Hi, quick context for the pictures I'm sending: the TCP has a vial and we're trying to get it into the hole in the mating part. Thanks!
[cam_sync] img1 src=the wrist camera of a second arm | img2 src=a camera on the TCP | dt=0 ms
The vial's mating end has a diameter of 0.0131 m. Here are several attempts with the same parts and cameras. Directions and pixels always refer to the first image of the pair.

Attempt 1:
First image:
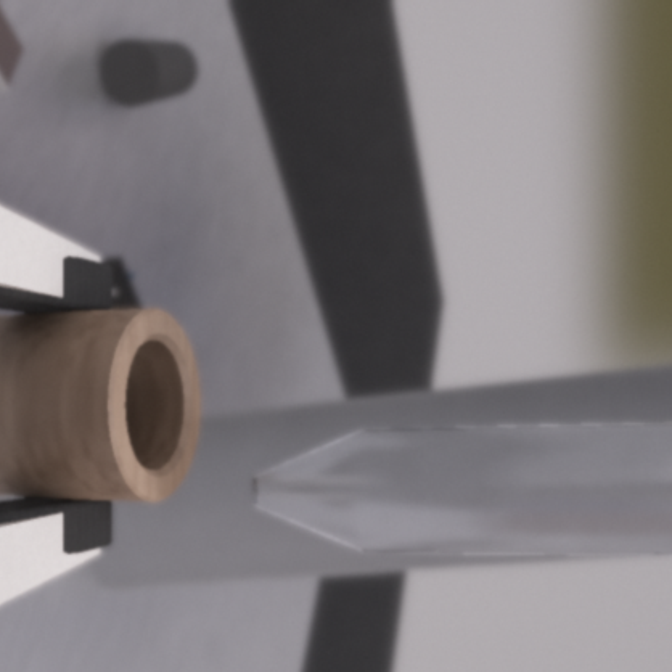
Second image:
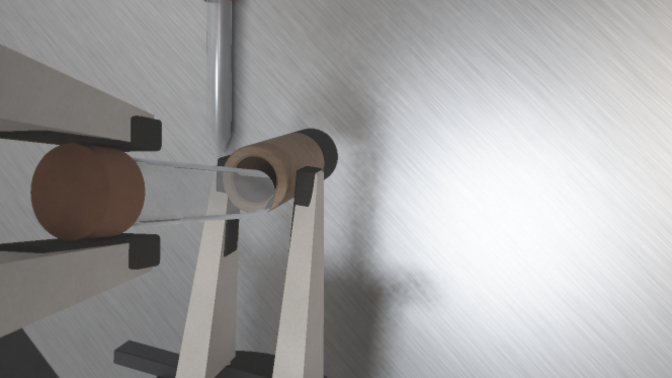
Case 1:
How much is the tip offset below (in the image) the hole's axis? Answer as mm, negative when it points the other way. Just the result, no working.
9
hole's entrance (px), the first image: [160, 405]
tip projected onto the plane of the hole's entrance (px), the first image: [157, 487]
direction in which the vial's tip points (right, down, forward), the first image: [-0.97, 0.02, 0.22]
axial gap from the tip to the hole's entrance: 12 mm

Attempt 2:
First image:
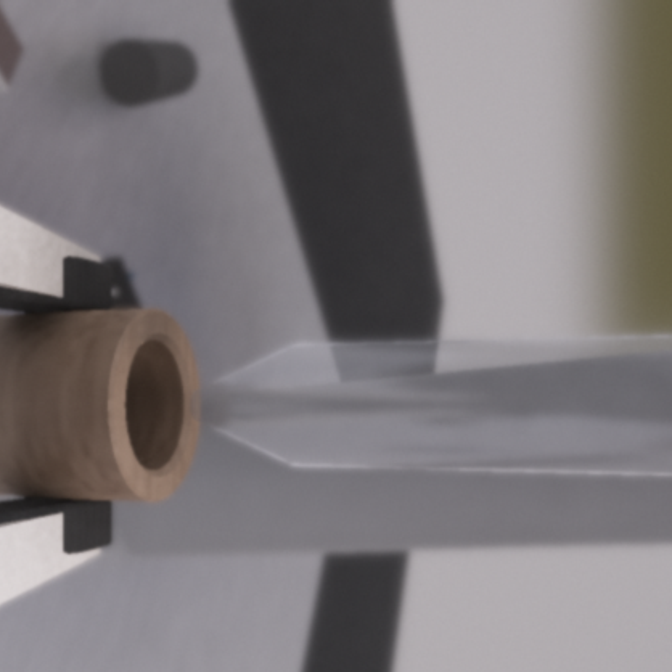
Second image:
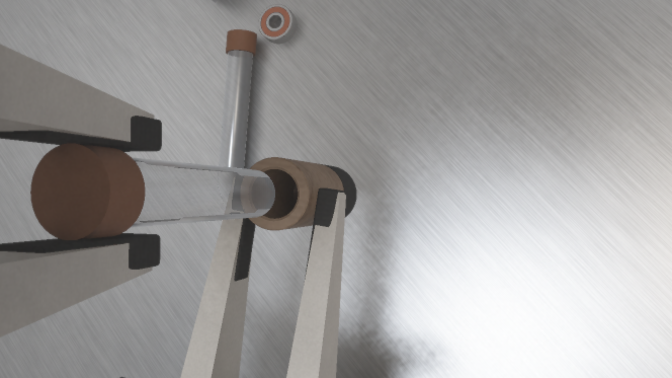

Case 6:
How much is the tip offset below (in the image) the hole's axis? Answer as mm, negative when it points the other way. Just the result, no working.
0
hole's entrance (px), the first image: [160, 405]
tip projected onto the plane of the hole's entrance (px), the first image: [160, 405]
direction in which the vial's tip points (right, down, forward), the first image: [-0.92, 0.00, 0.39]
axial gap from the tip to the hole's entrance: 5 mm

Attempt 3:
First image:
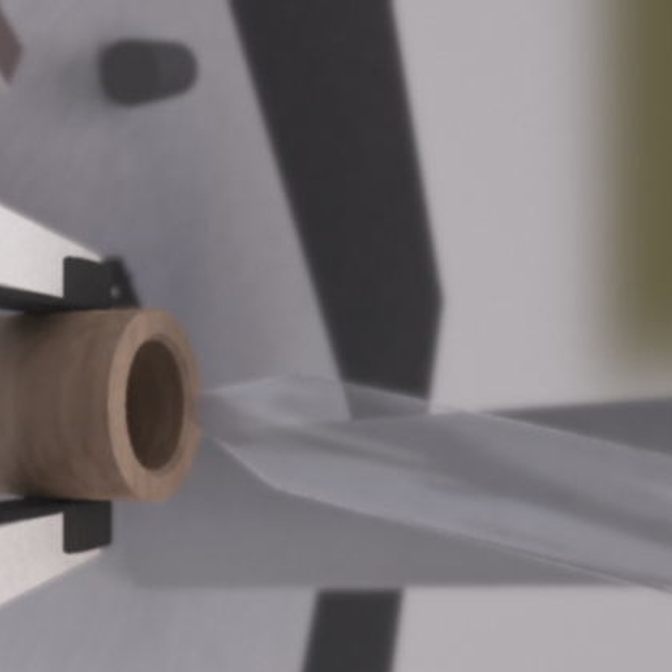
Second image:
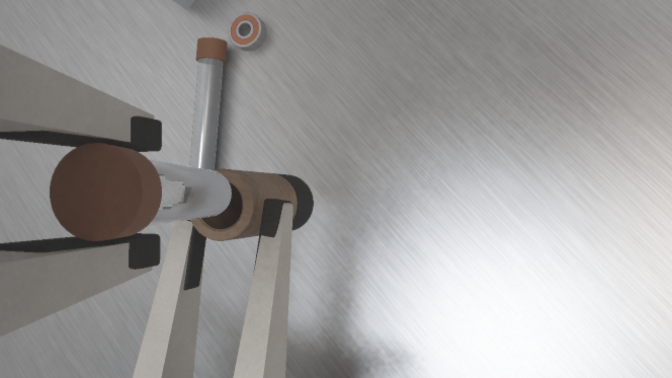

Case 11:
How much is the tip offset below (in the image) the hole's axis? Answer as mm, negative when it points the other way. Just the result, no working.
0
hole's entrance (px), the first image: [160, 405]
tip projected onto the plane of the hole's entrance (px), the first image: [174, 406]
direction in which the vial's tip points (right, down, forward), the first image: [-0.91, -0.22, 0.35]
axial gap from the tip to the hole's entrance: 3 mm

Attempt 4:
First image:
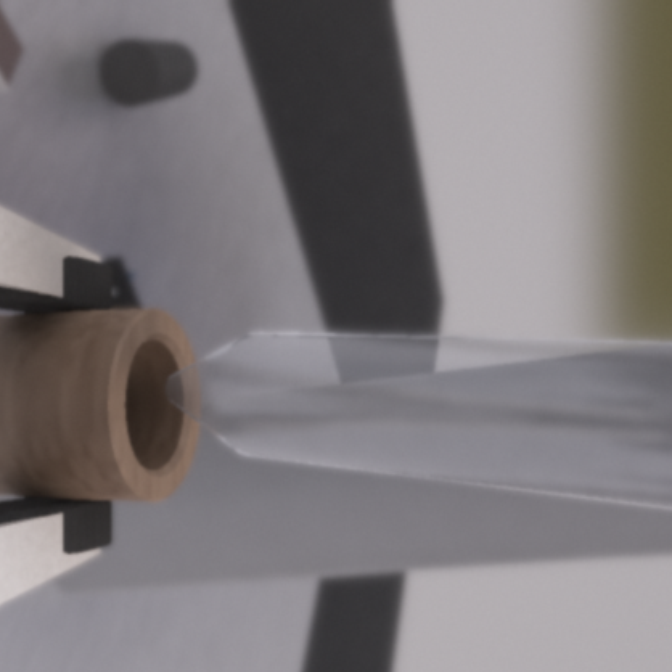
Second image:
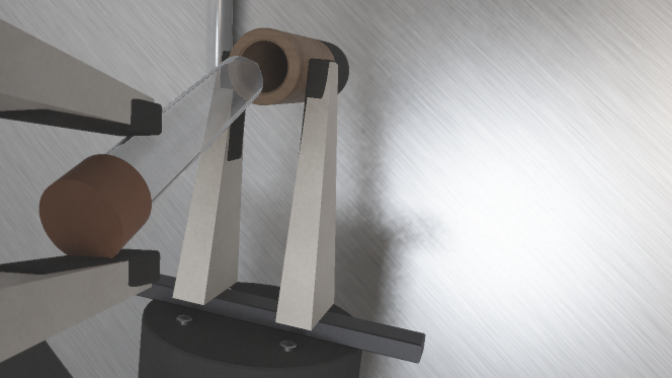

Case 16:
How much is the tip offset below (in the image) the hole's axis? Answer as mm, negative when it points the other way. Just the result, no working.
-2
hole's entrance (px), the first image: [160, 405]
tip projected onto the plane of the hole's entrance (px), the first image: [159, 388]
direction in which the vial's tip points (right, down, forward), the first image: [-0.76, -0.06, 0.65]
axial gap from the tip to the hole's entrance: 2 mm

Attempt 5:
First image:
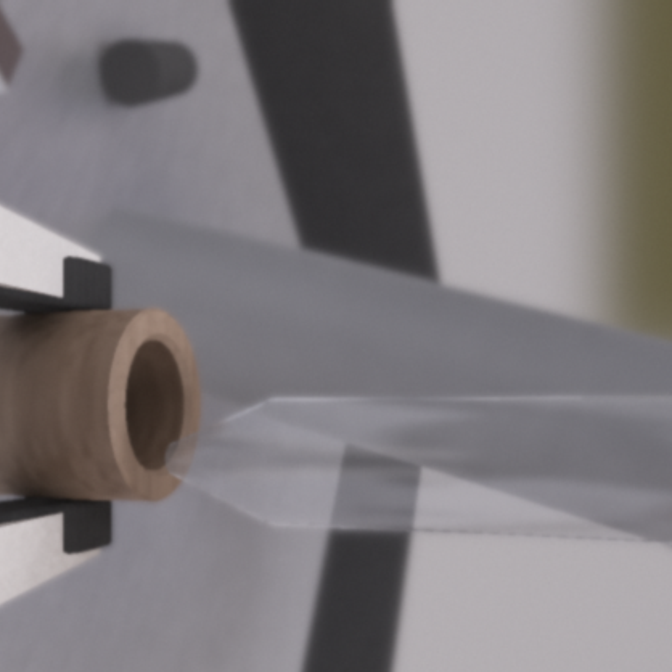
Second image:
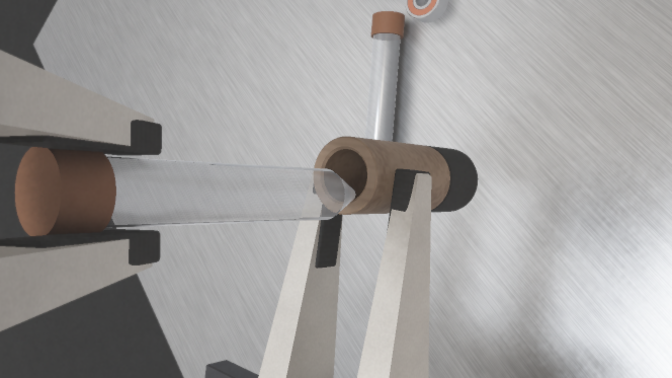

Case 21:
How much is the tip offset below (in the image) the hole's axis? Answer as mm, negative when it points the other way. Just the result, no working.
6
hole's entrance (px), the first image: [160, 405]
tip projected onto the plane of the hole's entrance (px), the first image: [141, 458]
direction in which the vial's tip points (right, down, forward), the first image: [-0.92, 0.00, 0.39]
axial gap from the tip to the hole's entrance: 4 mm

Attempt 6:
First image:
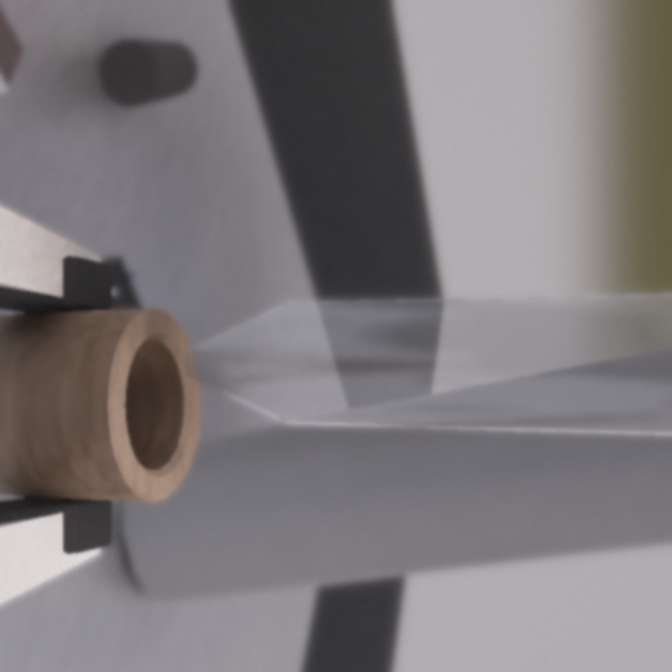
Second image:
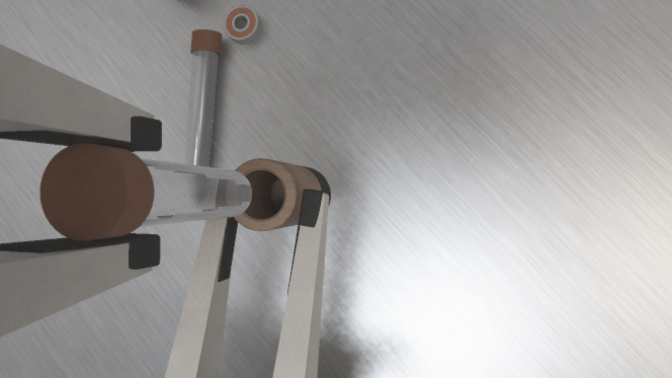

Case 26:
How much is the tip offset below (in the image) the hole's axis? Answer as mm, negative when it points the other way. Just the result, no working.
-5
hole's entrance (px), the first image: [160, 405]
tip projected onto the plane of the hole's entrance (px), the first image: [158, 363]
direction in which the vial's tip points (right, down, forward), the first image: [-0.92, -0.02, 0.39]
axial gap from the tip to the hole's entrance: 4 mm
